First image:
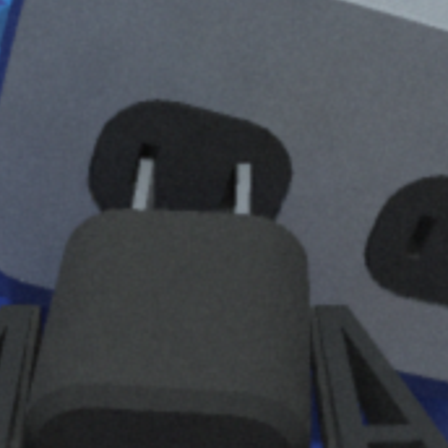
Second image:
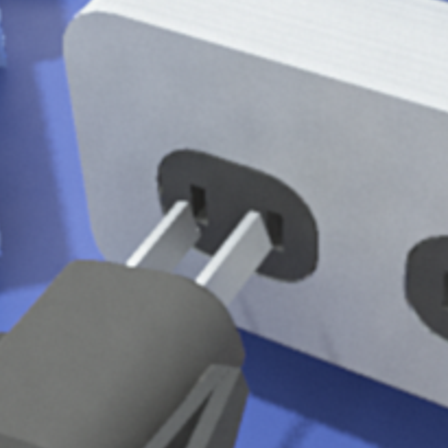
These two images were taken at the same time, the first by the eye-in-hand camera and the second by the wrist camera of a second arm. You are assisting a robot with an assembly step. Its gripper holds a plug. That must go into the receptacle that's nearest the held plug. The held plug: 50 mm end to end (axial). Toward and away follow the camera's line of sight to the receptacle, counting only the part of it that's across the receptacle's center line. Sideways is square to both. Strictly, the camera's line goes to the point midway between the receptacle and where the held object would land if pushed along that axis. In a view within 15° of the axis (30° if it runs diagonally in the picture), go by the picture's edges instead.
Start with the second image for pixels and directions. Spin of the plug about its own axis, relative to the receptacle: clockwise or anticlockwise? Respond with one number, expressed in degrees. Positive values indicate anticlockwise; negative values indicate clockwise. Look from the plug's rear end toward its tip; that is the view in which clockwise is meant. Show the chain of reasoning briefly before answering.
Across its tip, its midline runs from [219, 205] to [233, 238]
Matched to the receptacle, that would run from [224, 206] to [227, 237]
So it's rolled about 16° anticlockwise
=> +16
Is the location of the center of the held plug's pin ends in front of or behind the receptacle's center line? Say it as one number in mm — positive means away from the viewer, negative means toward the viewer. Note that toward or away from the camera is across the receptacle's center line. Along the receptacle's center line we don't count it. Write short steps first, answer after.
The second image: tip at [226, 222], receptacle at [236, 217]
The first image: tip at [195, 179], receptacle at [189, 178]
Let g be the gap along the axis, d the offset away from the second image's camera, and s the offset to the right in the second image
s ≈ -0.7 mm
In the second image it looks 1.4 mm out along the axis: 0.78 g + 0.62 d = 1.4
In the first image it looks 0.8 mm across the axis (right is positive): -0.69 d + 0.72 s = 0.8
Solving: g = 3.3 mm, d = -1.9 mm
=> -1.9
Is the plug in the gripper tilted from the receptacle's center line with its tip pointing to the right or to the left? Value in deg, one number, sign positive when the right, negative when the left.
0
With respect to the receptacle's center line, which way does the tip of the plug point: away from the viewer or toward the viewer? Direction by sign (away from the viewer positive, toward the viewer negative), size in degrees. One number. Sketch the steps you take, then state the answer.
Tip at [226, 222]
30 mm back along its center line: [106, 372]
If it were straight, that would be at [112, 367]
The difference has a component of 7.7 px away from the viewer
At about 3.98 px/mm, that's 7.7 / 3.98 = 1.9 mm
Its rear end leans asin(1.9 / 30) = 4° that way, so its tip points toward the viewer
=> -4
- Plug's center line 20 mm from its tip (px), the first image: [185, 275]
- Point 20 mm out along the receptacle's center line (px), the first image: [186, 266]
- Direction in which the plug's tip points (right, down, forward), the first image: [0.08, -0.53, 0.84]
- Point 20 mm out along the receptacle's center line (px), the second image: [165, 308]
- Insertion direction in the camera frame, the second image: [0.46, -0.59, 0.66]
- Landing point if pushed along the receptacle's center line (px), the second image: [237, 207]
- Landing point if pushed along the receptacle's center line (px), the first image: [196, 166]
